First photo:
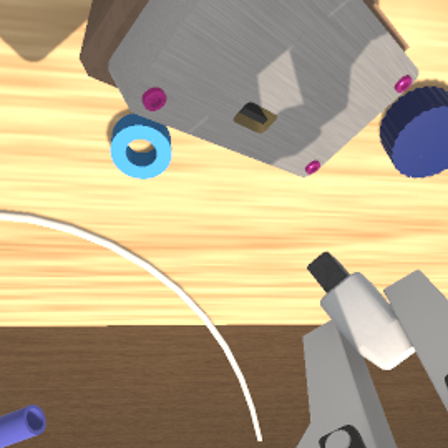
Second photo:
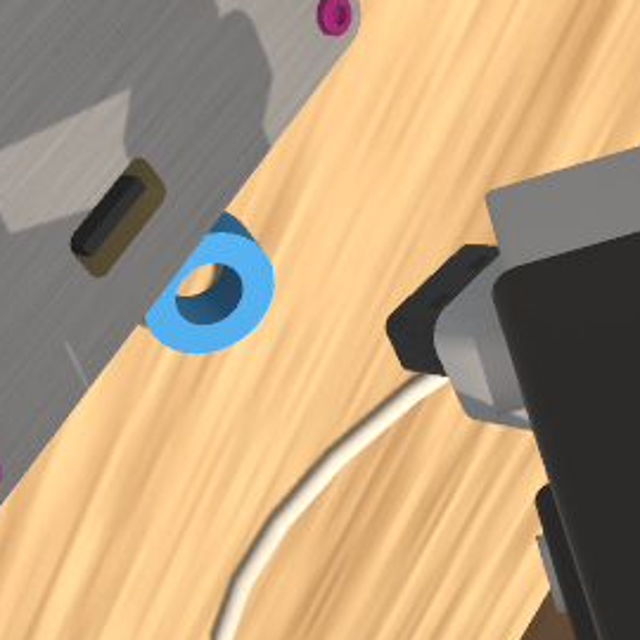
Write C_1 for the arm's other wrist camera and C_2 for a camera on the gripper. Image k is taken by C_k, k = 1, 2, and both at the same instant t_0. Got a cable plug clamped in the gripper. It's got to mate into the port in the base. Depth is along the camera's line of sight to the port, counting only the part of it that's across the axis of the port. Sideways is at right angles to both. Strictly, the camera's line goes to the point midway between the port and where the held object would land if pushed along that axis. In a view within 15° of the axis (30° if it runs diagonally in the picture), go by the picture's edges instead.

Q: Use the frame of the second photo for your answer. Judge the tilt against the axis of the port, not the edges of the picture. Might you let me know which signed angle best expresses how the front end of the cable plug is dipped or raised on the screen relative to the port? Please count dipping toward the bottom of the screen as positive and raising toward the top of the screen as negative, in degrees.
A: +4°

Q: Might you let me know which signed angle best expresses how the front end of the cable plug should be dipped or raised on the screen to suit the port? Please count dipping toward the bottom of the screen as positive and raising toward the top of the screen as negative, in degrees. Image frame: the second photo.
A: -4°

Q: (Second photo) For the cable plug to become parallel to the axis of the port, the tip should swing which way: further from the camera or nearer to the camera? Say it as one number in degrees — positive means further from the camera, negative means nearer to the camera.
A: -6

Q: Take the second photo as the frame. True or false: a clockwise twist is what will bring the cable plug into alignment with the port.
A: False

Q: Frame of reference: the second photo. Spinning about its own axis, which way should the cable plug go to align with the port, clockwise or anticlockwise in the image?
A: It should go anticlockwise.

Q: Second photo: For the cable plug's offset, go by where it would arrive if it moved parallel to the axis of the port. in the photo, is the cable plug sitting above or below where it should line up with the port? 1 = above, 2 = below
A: 2

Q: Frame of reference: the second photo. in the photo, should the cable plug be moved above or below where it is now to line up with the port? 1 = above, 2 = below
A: 1

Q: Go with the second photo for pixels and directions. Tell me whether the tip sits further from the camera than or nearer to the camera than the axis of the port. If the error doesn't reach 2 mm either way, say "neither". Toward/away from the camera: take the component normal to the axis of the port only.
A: further

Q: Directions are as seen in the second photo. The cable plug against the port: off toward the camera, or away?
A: away

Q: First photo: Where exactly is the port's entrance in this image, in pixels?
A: (255, 118)

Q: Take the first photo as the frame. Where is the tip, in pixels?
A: (323, 264)

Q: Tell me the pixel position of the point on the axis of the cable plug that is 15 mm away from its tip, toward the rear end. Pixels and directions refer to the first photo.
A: (361, 311)

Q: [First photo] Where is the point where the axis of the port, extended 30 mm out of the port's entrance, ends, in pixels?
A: (311, 204)

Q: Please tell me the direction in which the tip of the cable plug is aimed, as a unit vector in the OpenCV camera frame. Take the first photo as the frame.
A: [-0.53, -0.76, 0.38]

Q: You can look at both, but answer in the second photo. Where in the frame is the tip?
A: (437, 306)

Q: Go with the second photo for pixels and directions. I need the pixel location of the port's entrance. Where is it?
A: (119, 217)

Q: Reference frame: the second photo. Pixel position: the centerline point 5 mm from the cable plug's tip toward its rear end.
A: (476, 310)

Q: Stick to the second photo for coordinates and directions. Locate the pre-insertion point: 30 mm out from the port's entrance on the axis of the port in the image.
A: (301, 249)

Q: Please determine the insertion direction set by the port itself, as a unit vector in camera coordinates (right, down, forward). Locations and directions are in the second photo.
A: [-0.67, -0.12, 0.73]

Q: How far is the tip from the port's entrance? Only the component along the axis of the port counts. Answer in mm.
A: 44 mm

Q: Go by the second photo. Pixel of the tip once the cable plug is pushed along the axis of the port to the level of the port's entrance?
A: (146, 248)

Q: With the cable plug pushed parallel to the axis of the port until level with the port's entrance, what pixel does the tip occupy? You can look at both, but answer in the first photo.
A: (241, 134)
